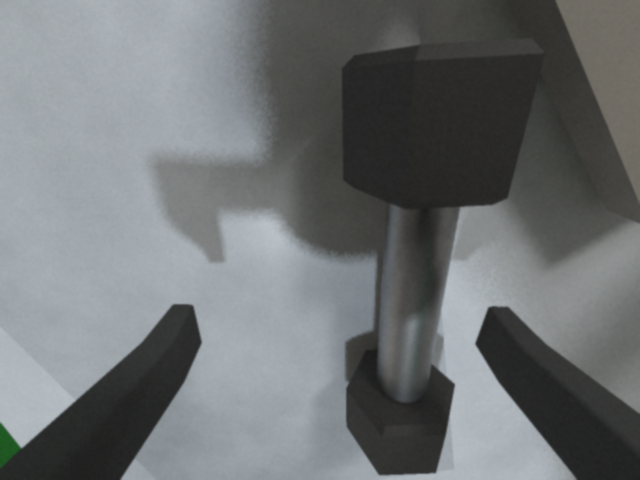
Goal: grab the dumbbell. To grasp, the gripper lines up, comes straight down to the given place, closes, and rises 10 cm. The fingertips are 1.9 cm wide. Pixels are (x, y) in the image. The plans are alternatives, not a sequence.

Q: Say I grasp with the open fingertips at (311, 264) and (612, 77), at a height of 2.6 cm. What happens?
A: It slips out of the fingers as they lift.

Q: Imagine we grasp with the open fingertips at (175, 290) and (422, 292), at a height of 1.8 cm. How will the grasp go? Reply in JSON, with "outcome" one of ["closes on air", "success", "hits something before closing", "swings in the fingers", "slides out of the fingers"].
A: {"outcome": "hits something before closing"}

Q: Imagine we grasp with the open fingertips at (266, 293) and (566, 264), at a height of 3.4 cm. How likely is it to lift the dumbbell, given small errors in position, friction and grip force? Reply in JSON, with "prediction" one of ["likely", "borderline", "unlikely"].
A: {"prediction": "unlikely"}

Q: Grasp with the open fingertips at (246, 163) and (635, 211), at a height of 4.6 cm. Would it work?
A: No

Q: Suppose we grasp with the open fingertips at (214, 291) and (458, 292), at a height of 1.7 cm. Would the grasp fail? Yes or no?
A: No

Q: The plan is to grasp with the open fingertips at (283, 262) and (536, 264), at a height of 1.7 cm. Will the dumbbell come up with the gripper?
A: Yes.

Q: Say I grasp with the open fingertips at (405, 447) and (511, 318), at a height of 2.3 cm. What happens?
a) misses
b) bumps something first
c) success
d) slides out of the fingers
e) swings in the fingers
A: d
